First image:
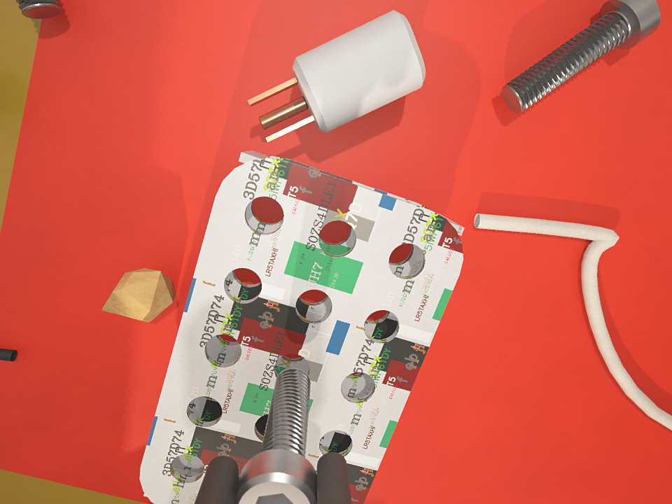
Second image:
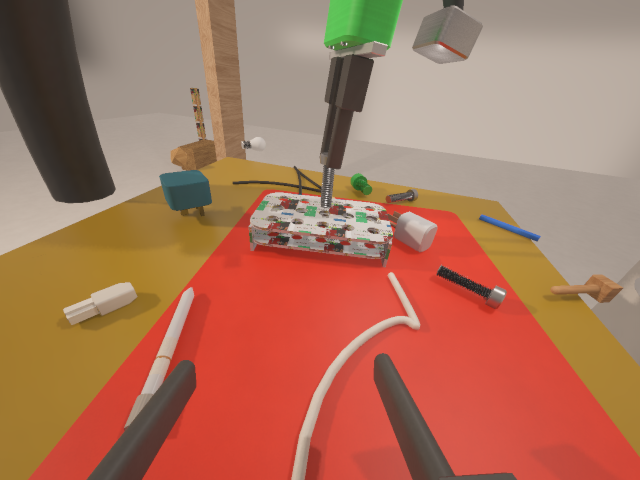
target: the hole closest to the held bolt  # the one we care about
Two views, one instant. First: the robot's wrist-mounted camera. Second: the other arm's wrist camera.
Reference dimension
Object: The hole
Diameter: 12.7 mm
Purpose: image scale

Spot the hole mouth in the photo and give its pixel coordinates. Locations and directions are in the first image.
[292, 369]
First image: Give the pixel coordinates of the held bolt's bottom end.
[293, 382]
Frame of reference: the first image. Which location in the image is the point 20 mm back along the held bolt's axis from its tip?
[288, 418]
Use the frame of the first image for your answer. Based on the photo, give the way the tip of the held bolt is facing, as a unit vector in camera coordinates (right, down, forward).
[-0.02, -0.25, 0.97]
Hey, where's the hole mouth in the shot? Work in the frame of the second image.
[324, 213]
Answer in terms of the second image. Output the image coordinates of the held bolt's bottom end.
[325, 206]
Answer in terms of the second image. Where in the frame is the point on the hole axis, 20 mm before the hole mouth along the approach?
[326, 195]
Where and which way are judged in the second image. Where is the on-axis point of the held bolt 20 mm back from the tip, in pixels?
[327, 188]
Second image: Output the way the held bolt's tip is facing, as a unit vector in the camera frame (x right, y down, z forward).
[-0.07, 0.86, 0.51]
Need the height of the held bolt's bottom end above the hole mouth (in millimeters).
8
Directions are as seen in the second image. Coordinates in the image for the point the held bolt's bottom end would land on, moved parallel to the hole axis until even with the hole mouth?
[324, 213]
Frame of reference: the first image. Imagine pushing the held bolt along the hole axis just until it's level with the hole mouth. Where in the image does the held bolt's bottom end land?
[294, 369]
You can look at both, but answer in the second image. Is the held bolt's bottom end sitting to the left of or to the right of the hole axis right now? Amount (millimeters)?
0 mm
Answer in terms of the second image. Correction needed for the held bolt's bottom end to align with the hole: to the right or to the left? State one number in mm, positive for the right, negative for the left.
0
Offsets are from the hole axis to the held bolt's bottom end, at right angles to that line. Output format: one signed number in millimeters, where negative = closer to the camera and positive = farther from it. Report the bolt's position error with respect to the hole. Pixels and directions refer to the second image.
-1
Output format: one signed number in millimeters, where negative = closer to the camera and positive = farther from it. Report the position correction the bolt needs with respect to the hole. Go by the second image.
1
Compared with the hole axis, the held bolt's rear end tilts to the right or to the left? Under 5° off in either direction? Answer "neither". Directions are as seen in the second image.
neither
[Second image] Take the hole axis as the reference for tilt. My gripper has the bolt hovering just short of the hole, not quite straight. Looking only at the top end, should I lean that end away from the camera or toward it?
Toward the camera.
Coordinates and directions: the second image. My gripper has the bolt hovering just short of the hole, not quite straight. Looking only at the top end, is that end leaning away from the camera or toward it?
Away from the camera.
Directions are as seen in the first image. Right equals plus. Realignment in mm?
-1 mm
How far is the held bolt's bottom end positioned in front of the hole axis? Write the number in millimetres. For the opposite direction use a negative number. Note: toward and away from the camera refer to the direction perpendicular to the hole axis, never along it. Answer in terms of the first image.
0
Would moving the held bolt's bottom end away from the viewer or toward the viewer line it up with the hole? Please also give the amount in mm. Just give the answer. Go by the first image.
0 mm
